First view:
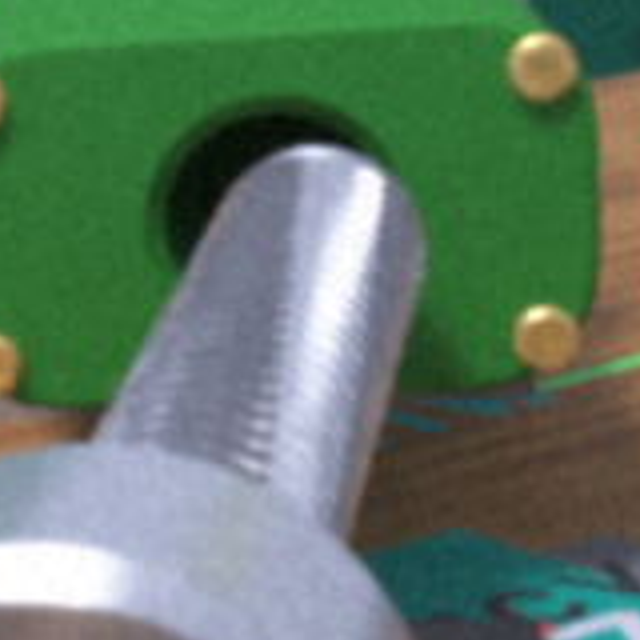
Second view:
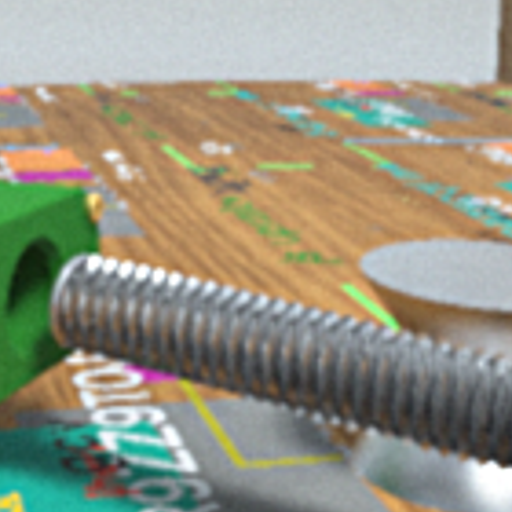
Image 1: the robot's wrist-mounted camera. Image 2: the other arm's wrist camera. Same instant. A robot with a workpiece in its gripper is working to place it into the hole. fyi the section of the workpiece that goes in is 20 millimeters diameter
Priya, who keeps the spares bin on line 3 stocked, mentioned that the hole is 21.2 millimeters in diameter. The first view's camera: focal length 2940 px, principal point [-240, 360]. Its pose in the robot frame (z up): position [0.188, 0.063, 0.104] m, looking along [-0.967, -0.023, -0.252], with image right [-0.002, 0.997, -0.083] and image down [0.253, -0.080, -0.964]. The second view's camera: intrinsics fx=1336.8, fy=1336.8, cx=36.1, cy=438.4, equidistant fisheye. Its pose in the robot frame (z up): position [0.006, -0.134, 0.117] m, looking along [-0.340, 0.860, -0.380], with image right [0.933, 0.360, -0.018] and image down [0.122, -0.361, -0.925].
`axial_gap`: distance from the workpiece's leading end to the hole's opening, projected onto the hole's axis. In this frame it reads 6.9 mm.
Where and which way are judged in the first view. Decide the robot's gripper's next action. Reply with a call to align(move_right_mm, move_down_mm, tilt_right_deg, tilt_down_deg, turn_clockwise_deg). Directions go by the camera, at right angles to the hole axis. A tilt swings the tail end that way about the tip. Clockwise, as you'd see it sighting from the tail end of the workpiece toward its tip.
align(-3.8, -0.4, 9, -3, 0)
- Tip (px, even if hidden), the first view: [319, 245]
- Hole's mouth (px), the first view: [275, 224]
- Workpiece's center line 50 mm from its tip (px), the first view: [247, 419]
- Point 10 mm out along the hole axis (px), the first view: [280, 248]
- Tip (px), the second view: [75, 300]
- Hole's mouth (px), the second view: [36, 298]
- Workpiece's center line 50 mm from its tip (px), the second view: [296, 357]
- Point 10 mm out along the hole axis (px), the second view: [81, 304]
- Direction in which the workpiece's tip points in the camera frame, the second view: [-0.79, -0.26, 0.56]
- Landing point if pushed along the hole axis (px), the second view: [45, 296]
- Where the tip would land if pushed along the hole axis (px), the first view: [315, 229]
